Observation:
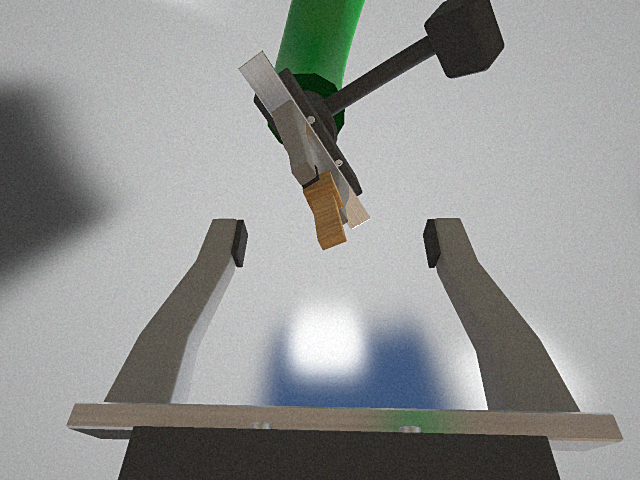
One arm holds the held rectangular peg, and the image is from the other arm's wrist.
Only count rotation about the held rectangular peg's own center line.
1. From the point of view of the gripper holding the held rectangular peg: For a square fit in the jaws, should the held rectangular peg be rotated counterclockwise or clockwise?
clockwise

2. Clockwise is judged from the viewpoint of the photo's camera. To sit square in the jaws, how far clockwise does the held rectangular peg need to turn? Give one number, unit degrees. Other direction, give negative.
-10

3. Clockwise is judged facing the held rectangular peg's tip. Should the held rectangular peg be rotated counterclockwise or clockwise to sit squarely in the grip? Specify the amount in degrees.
counterclockwise, 10 degrees
